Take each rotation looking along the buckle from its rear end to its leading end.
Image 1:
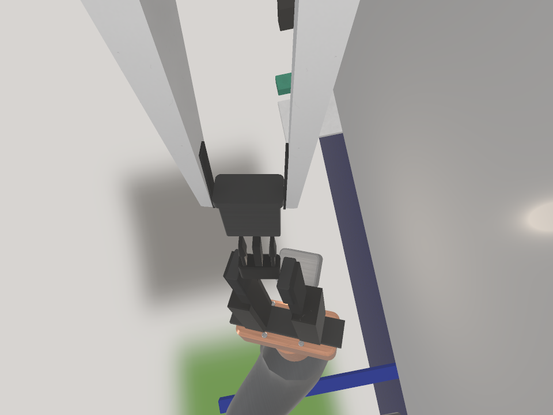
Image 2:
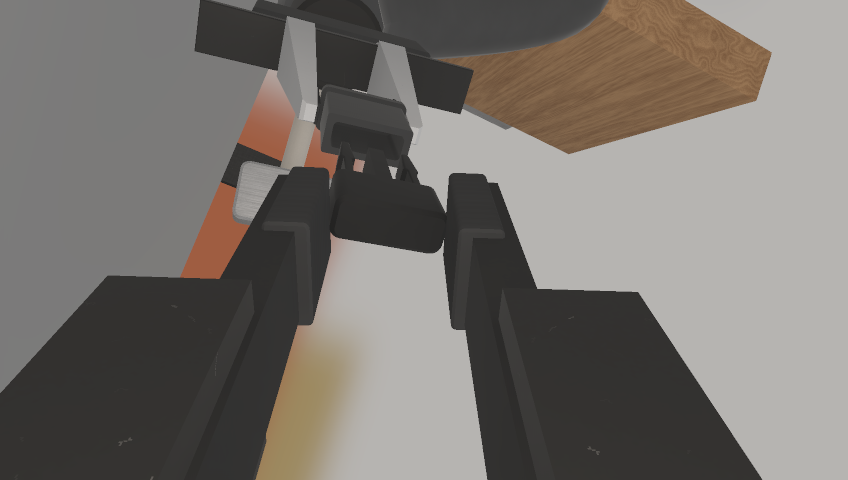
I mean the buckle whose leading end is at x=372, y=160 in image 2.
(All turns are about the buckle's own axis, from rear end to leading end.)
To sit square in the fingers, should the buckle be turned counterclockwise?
yes
